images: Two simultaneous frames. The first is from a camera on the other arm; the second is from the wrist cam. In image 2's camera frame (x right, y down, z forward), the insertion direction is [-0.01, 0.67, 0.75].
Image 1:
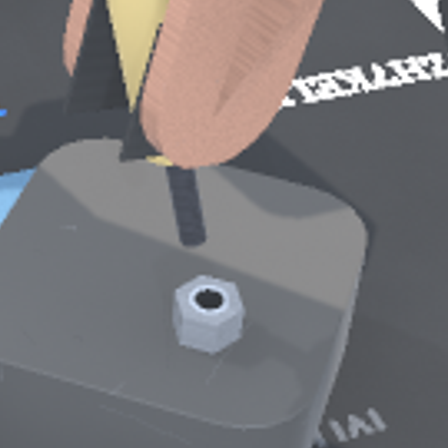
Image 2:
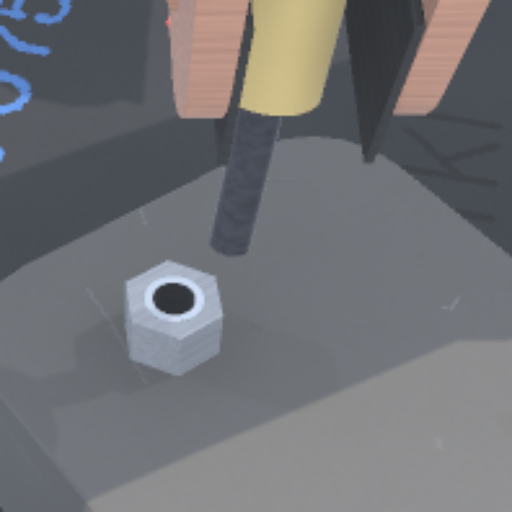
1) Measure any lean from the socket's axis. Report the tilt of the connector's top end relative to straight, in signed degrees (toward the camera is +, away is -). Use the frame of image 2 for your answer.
-10°
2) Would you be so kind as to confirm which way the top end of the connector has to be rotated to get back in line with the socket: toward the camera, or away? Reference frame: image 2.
Toward
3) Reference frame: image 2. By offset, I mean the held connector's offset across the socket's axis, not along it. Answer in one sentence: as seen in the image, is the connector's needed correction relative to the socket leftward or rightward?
Its needed correction is leftward.
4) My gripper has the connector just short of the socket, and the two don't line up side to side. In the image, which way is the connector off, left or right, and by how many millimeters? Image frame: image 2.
Right, 4.8 mm
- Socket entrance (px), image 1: (209,299)
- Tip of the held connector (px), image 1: (193,241)
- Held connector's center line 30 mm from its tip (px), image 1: (160,69)
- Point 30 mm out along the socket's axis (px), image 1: (226,133)
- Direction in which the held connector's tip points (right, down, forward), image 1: [0.22, 0.69, 0.69]
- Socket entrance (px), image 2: (174,298)
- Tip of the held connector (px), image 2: (228,248)
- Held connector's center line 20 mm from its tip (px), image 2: (270,66)
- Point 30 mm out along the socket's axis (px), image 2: (190,62)
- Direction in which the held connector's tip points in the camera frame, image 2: [-0.13, 0.78, 0.62]
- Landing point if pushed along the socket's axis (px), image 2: (222,300)
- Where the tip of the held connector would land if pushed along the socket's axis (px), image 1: (190,279)
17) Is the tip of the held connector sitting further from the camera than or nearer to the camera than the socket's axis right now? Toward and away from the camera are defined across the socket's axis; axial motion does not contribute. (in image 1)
Further
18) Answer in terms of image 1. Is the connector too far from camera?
Yes
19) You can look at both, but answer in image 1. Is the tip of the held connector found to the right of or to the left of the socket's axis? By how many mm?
Left, 3.1 mm
